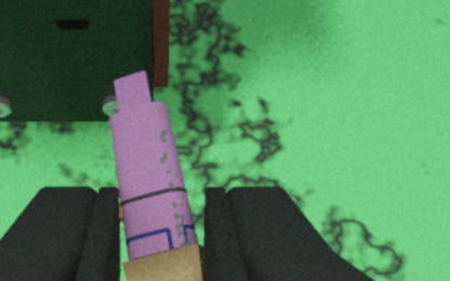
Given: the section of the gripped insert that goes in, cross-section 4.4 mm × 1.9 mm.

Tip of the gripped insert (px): (131, 77)
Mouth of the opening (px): (72, 24)
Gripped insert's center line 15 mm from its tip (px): (152, 190)
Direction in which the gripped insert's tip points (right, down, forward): [-0.18, -0.95, 0.25]
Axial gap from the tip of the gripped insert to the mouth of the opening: 7.9 mm
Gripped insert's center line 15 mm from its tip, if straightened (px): (129, 185)
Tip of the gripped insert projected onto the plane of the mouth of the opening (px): (132, 27)
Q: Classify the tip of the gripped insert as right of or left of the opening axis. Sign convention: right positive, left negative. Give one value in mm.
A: +7.8
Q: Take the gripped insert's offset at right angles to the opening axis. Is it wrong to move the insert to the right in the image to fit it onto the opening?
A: Yes
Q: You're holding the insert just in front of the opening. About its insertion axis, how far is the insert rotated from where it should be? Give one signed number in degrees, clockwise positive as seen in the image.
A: -21°
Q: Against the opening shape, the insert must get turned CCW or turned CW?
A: CW
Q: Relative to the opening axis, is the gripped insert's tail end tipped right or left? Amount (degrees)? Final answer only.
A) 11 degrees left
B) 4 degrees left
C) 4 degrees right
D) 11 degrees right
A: D
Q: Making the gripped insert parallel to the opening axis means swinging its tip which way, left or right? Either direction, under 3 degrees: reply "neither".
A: Right
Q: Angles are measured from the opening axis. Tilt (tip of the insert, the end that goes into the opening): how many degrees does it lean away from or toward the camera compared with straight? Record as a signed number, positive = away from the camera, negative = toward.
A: -8°
